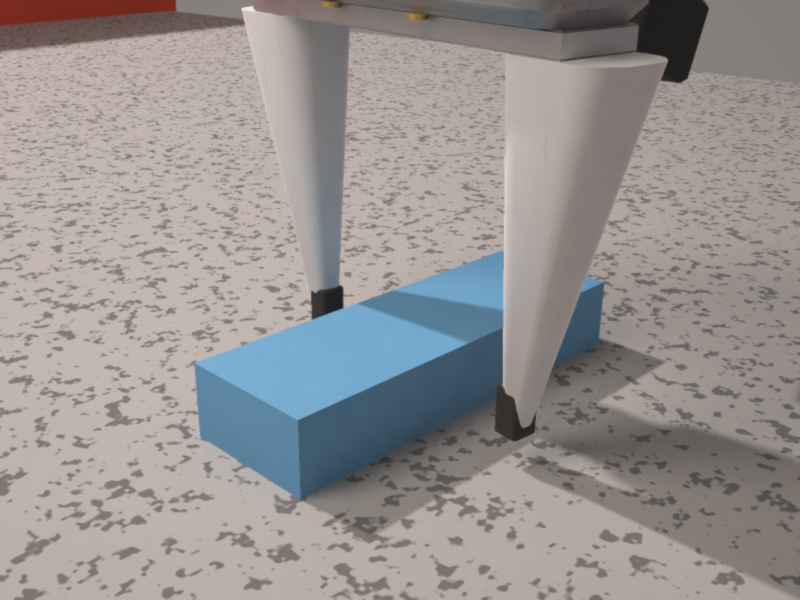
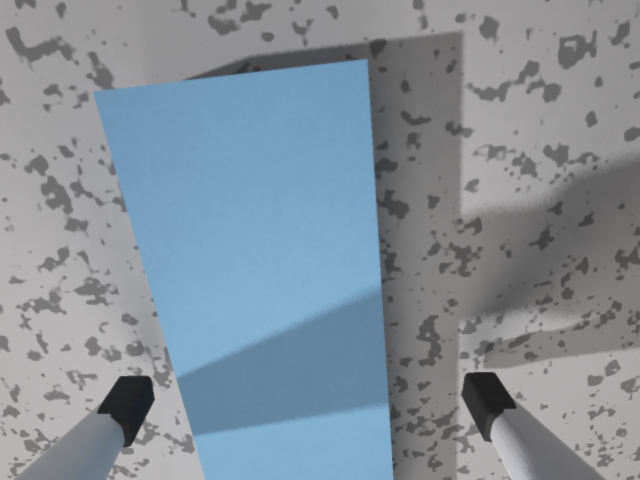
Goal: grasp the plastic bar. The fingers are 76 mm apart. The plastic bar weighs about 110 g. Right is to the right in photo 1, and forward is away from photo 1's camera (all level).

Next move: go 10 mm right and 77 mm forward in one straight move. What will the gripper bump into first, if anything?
The plastic bar
